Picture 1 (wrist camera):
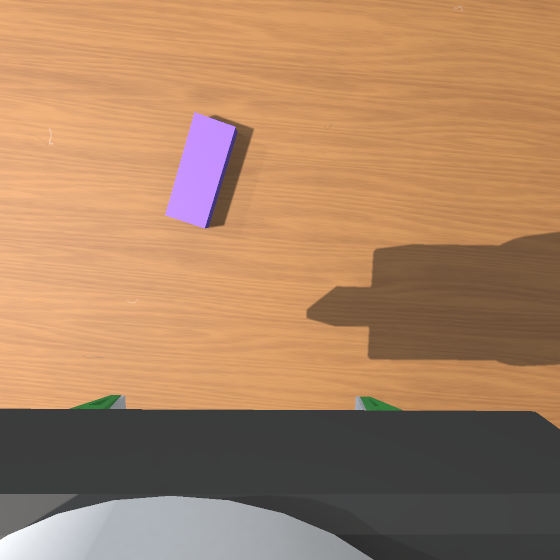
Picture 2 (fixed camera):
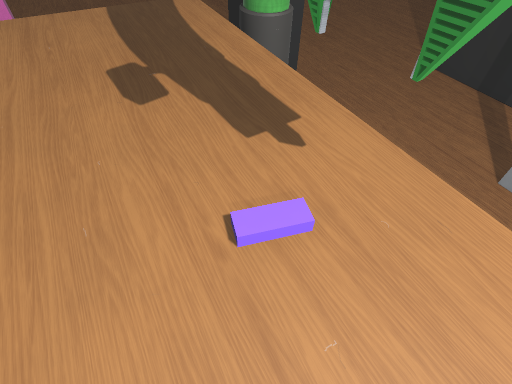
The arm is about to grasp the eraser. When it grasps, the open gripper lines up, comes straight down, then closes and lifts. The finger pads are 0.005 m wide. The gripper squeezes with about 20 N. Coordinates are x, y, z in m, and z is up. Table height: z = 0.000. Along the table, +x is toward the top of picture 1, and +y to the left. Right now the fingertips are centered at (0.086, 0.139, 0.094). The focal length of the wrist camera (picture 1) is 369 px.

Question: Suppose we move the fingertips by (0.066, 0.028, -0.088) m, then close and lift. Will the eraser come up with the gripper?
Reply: Yes
